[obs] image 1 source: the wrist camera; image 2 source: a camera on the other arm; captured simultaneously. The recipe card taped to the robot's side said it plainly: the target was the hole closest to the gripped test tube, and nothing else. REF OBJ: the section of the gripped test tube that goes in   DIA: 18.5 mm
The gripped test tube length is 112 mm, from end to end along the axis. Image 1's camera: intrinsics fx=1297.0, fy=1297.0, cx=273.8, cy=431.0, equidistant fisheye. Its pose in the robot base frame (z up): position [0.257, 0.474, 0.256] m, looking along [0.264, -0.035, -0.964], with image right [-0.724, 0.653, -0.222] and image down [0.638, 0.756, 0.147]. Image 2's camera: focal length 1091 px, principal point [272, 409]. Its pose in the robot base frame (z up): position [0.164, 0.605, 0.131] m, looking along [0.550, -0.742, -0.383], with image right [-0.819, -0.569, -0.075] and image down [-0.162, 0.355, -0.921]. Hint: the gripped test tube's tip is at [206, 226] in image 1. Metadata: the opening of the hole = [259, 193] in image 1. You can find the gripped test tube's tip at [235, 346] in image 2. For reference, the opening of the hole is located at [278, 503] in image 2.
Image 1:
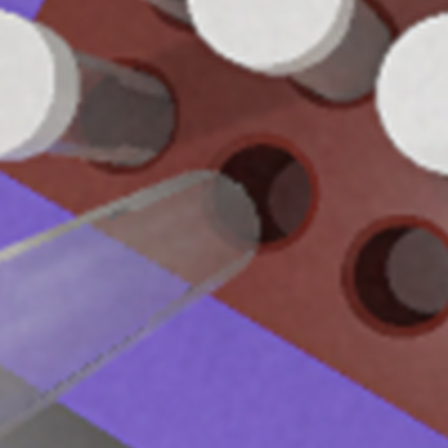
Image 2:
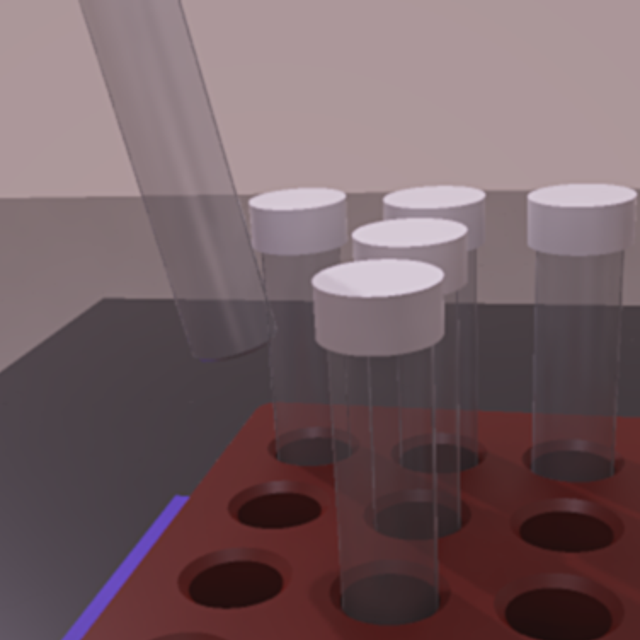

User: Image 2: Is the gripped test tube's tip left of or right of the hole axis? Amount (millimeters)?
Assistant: 6.3 mm left
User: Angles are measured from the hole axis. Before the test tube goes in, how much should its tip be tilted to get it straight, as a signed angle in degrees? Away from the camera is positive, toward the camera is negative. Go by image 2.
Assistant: +2°
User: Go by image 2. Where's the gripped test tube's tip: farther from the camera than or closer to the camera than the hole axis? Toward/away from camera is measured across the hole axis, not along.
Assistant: closer
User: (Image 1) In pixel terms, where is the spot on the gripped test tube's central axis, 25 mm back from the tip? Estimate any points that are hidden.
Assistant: [147, 258]
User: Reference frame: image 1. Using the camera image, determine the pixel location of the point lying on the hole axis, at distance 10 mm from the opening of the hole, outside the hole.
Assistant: [246, 191]
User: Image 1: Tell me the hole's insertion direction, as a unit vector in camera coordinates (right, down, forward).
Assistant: [0.22, -0.15, 0.96]
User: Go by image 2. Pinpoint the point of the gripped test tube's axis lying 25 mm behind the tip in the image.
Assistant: [200, 231]
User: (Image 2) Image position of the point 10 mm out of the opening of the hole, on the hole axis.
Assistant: [275, 463]
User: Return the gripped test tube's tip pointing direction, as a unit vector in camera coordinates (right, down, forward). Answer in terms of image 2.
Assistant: [0.27, 0.90, 0.34]
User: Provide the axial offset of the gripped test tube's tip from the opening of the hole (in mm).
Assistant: 38.7
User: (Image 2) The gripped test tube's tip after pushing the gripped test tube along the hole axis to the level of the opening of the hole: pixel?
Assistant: [251, 509]
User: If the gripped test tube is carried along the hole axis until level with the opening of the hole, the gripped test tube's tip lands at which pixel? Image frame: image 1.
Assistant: [262, 227]
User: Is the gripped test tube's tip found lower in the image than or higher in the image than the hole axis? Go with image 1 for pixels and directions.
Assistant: lower
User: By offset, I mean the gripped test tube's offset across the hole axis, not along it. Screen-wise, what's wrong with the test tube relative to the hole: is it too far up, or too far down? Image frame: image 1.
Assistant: It's too far down on the screen.
